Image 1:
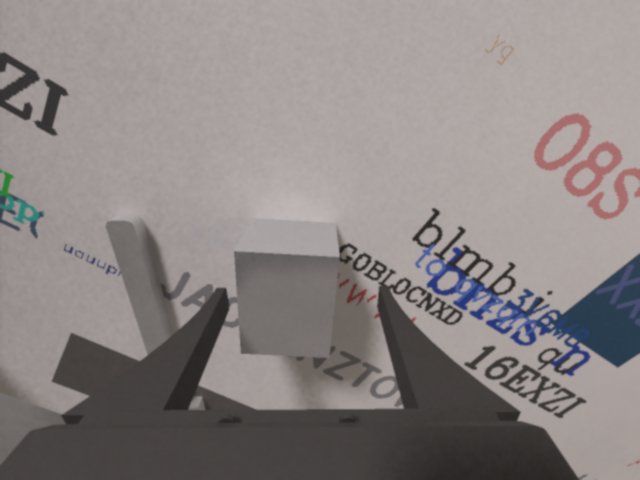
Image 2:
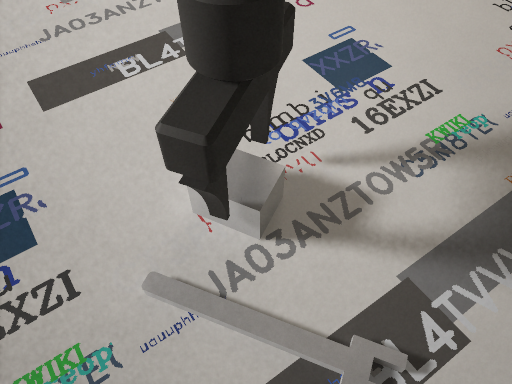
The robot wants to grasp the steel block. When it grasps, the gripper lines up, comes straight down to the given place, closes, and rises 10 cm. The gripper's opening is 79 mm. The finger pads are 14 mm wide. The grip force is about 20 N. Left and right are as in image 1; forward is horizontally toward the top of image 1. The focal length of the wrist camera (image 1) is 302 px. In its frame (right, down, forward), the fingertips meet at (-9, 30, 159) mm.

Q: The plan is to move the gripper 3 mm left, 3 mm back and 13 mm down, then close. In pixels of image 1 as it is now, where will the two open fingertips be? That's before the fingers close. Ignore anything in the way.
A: (229, 287) and (367, 286)

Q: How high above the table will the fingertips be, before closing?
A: 17 mm

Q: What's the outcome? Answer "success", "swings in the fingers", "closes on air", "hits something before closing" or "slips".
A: success

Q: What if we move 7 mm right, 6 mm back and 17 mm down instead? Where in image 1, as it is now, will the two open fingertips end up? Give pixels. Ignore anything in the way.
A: (249, 288) and (384, 287)

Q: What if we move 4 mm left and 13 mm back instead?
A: (224, 316) and (369, 315)

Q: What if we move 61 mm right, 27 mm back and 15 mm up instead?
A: (343, 357) and (494, 356)

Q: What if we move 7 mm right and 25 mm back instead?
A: (246, 333) and (386, 332)

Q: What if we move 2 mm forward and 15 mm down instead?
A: (235, 278) and (373, 277)

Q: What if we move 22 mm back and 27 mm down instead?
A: (244, 300) and (367, 299)
